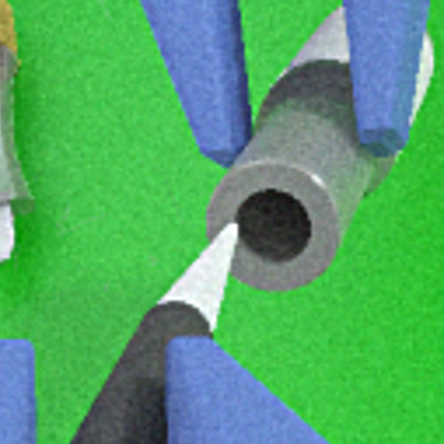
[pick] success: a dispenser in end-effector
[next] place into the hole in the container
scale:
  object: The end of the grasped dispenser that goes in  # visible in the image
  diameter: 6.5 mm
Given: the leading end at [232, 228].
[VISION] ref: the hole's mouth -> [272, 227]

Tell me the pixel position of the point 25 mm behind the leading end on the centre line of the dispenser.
[193, 303]
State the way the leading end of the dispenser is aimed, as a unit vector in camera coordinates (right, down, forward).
[0.20, -0.24, 0.95]
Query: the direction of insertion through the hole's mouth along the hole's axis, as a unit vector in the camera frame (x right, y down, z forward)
[0.23, -0.21, 0.95]
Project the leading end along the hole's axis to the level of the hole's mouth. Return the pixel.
[236, 222]
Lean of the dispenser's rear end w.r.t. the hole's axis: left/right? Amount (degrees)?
1 degree right
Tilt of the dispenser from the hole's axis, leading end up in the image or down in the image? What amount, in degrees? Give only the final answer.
1 degree up
